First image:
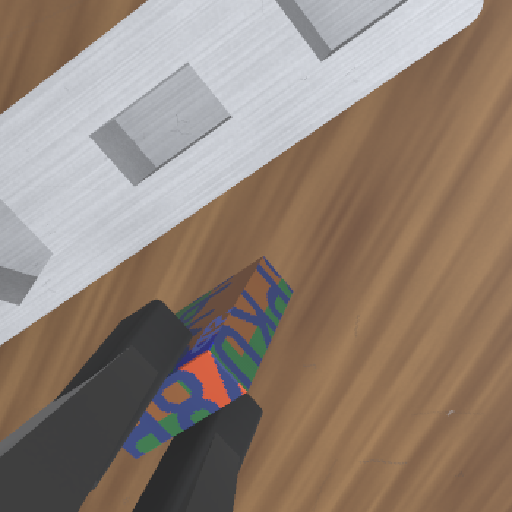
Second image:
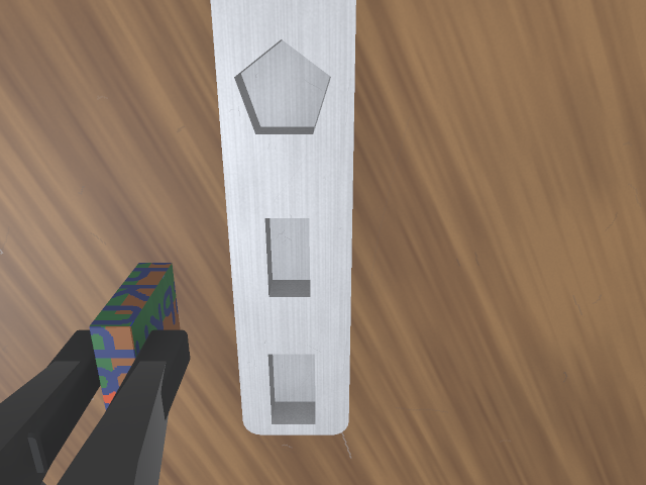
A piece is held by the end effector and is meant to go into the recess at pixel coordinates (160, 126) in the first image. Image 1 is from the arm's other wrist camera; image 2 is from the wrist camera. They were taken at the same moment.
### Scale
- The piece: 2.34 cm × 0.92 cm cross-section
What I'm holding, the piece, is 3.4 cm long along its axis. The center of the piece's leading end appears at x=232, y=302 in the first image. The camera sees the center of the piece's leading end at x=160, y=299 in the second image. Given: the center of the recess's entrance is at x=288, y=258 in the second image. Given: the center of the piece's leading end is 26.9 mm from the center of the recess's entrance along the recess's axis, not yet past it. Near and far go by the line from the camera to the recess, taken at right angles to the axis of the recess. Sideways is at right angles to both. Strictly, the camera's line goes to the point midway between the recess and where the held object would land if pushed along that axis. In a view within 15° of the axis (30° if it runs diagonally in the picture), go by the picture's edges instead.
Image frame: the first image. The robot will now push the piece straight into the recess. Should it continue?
Not yet. Shift the piece 19.8 mm left and 28.3 mm toward the top of the picture. Then push it straight in.
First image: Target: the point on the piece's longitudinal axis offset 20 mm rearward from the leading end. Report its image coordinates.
x=199, y=358
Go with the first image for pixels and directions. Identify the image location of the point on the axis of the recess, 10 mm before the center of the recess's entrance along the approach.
x=142, y=139
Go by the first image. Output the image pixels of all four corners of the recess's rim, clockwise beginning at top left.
x=88, y=135, x=187, y=62, x=232, y=117, x=134, y=186
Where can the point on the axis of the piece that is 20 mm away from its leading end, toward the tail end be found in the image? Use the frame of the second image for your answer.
x=137, y=337
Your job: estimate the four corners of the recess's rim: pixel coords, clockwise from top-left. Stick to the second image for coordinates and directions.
x=265, y=218, x=309, y=218, x=310, y=297, x=268, y=296
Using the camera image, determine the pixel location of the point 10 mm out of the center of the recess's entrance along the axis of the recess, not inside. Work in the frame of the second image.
x=286, y=271
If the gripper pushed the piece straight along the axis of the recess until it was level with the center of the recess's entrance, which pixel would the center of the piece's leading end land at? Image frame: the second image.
x=184, y=260
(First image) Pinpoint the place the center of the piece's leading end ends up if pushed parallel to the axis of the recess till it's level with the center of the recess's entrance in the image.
x=265, y=246
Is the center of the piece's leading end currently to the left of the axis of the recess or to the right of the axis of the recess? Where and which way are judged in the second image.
Left
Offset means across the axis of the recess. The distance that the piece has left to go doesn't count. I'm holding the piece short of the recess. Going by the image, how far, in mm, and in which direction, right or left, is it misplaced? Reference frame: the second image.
31.5 mm, left
